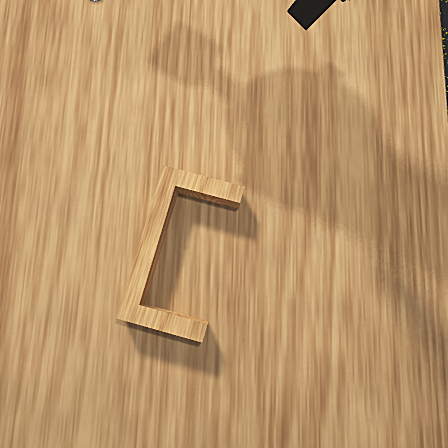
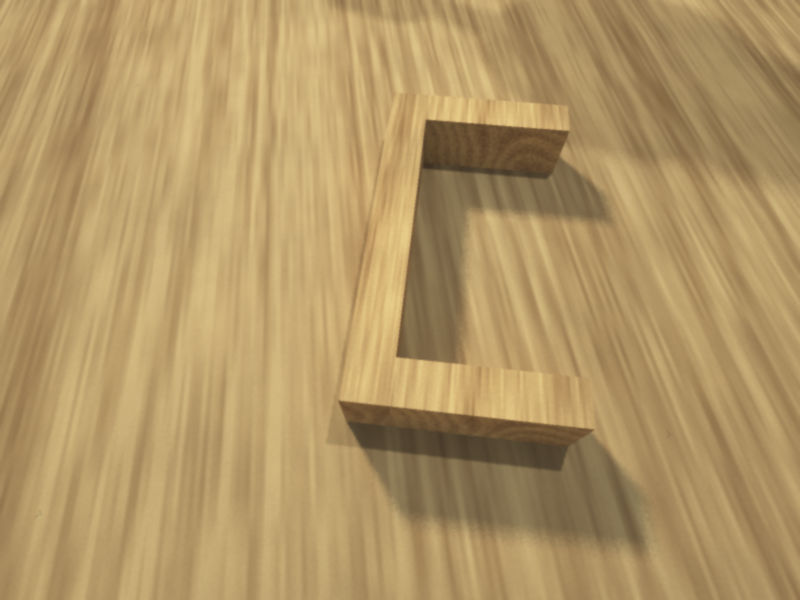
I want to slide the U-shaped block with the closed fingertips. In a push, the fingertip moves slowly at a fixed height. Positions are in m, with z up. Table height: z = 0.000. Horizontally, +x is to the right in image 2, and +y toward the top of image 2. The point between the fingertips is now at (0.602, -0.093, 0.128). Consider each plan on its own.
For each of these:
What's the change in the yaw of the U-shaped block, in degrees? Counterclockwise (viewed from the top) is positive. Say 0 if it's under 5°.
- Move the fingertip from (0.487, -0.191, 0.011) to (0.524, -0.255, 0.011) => -21
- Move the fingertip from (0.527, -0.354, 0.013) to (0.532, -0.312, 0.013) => 0
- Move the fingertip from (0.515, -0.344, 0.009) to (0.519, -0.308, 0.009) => 0
